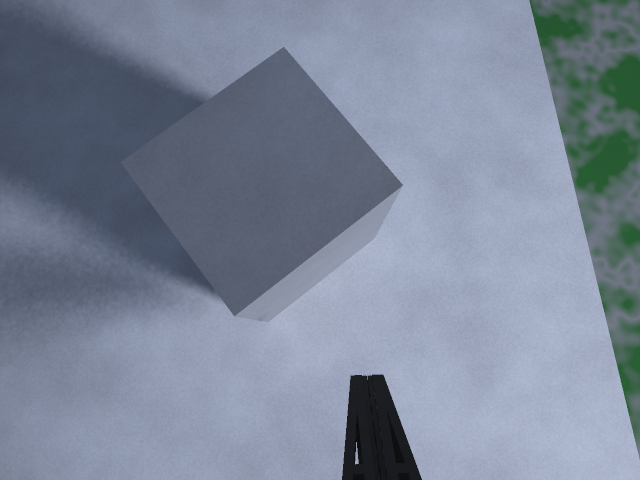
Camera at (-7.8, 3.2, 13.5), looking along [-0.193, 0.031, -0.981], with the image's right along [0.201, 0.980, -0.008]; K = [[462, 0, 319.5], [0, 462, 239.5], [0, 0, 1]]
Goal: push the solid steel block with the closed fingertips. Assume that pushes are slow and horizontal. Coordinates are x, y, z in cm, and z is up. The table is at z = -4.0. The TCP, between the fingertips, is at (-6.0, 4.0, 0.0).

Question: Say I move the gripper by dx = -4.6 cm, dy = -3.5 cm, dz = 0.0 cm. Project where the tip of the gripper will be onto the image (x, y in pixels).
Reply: (218, 253)

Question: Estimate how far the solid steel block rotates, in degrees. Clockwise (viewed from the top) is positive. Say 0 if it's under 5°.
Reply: 34
